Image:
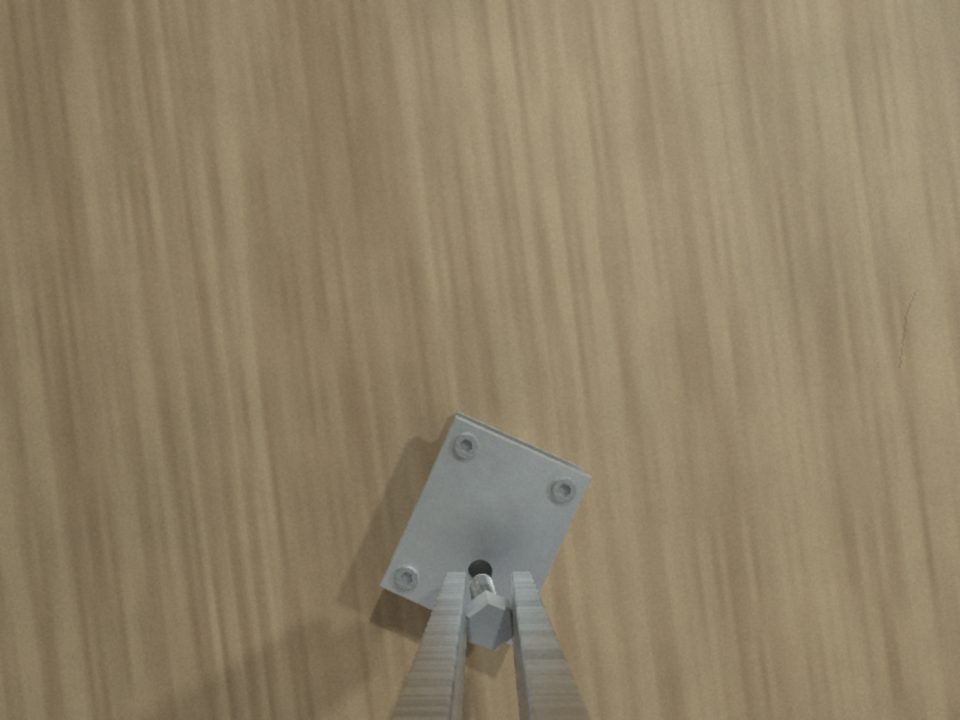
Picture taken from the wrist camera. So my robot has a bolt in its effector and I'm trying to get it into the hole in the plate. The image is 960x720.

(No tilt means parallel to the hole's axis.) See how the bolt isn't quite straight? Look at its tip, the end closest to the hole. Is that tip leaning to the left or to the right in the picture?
Left

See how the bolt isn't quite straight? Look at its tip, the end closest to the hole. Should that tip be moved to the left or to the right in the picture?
Right
